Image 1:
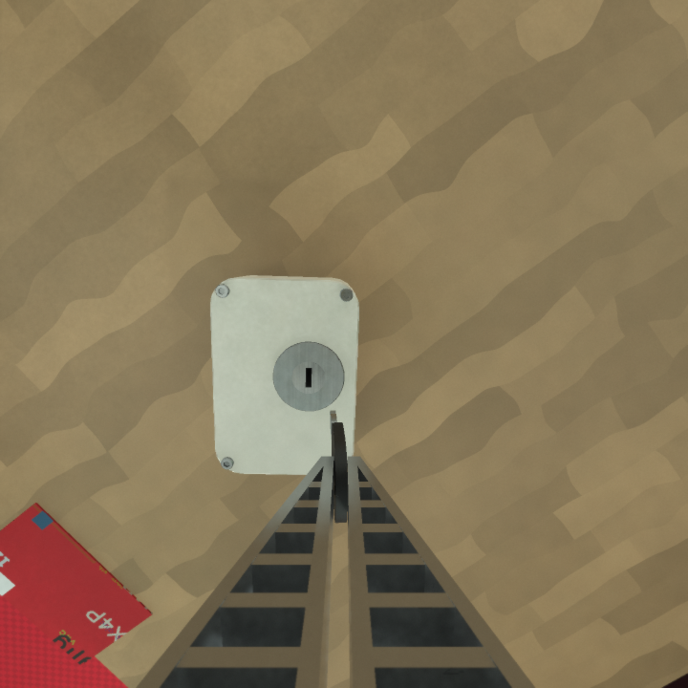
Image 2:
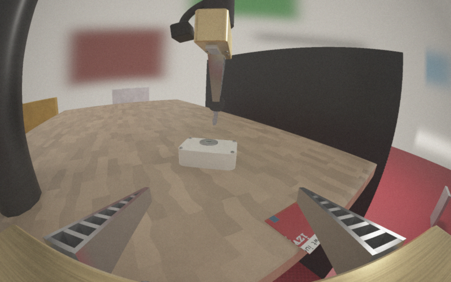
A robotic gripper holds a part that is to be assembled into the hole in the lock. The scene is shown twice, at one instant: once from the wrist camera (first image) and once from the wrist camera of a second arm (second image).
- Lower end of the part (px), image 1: (332, 414)
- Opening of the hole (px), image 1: (308, 377)
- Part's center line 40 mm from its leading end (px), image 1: (340, 482)
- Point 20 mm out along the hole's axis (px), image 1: (304, 393)
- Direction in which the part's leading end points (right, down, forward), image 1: [-0.08, -0.28, 0.96]
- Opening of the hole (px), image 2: (208, 141)
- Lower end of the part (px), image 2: (214, 125)
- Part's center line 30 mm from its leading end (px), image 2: (216, 106)
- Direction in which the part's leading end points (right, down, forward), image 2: [-0.13, 0.96, 0.25]
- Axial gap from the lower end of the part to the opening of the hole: 24.3 mm
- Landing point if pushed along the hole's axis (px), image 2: (213, 139)
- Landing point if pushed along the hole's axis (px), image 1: (333, 392)

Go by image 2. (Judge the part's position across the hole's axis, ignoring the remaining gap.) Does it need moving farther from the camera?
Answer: No.

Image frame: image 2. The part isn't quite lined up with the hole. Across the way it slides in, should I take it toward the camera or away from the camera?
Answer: toward

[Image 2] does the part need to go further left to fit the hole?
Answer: yes

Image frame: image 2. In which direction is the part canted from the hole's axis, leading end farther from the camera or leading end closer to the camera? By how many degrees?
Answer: Closer, 3°

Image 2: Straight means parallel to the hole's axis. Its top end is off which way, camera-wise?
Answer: Away from the camera.

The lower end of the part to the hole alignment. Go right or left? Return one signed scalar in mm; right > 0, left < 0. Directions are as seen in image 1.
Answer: -11.0
